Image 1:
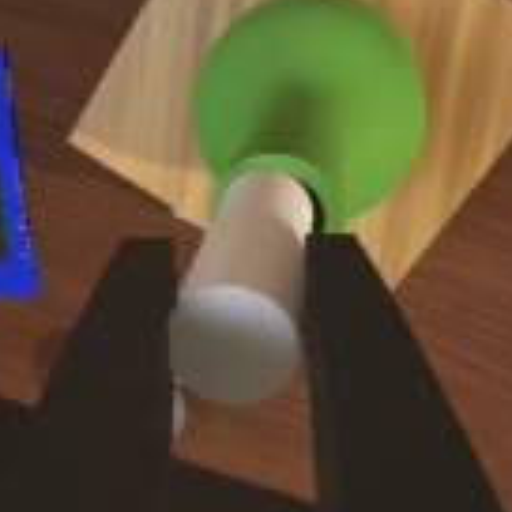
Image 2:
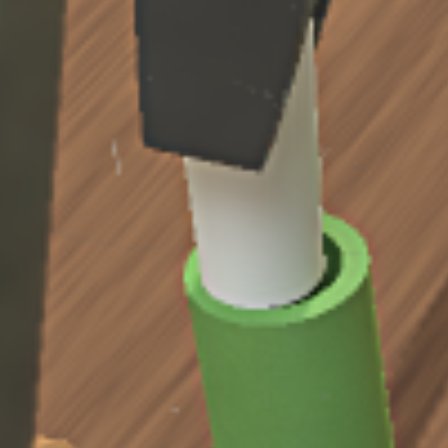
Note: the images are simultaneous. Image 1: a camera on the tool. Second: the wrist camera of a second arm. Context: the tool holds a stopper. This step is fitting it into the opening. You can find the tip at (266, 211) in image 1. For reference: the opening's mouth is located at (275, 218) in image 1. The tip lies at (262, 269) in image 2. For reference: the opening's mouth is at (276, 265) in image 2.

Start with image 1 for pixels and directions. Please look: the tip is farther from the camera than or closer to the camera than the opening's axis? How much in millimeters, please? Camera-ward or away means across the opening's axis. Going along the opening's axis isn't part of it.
1 mm closer
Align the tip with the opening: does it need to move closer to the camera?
No
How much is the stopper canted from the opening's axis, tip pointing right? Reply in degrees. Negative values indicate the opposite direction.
-1.5
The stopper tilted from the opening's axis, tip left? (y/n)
Yes
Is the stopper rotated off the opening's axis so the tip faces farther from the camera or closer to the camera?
Closer
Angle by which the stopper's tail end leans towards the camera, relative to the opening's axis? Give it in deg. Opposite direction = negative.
-2.4
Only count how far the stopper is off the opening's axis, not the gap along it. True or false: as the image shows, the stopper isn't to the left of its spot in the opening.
False
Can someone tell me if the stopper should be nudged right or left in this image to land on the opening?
It should be nudged right.
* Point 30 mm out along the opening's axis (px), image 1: (252, 294)
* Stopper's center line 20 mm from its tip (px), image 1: (252, 264)
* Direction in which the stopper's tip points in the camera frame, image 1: [0.14, -0.51, 0.85]
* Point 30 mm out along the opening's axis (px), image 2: (245, 64)
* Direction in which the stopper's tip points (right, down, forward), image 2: [0.07, 0.85, 0.52]
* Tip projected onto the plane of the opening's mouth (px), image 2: (263, 273)
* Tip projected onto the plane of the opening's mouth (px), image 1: (267, 210)
